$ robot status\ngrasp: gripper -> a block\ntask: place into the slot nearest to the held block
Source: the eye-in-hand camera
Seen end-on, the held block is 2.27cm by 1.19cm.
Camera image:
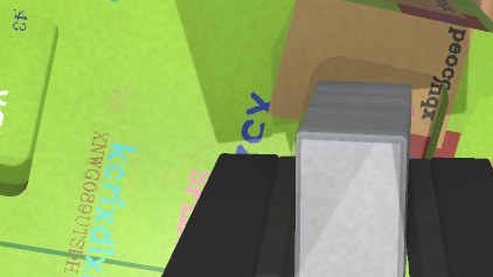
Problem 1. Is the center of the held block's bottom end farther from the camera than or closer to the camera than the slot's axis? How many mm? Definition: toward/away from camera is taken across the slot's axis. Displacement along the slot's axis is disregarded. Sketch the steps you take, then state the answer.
Leading end at (363, 166), slot at (358, 170)
Gap along the axis ≈ 1.7 mm
Pushed straight in, it lands at (361, 161)
Its miss has a component of 8.0 px closer to the camera
Scale that way ≈ 7.17 px/mm
Offset = 8.0 / 7.17 = 1.1 mm
Answer: closer, 1.1 mm

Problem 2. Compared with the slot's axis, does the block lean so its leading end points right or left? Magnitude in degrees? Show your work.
Leading end at (363, 166)
20 mm back along its center line: (349, 233)
If it were straight, that would be at (386, 241)
The difference has a component of 33.3 px left
At about 9.24 px/mm, that's 33.3 / 9.24 = 3.6 mm
Its tail end leans asin(3.6 / 20) = 10° that way, so its leading end points right
Answer: right, 10 deg

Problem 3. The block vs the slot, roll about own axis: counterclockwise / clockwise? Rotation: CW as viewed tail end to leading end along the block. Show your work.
Across its leading end, its midline runs from (321, 164) to (404, 168)
Matched to the slot, that would run from (322, 155) to (403, 177)
So it's rolled about 13° counterclockwise
Answer: counterclockwise

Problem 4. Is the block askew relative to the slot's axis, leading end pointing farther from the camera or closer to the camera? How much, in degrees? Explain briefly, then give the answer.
Leading end at (363, 166)
20 mm back along its center line: (349, 233)
If it were straight, that would be at (386, 241)
The difference has a component of 17.0 px closer to the camera
At about 8.37 px/mm, that's 17.0 / 8.37 = 2.0 mm
Its tail end leans asin(2.0 / 20) = 6° that way, so its leading end points farther from the camera
Answer: farther, 6 deg
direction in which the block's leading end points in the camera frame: [0.07, -0.17, 0.98]
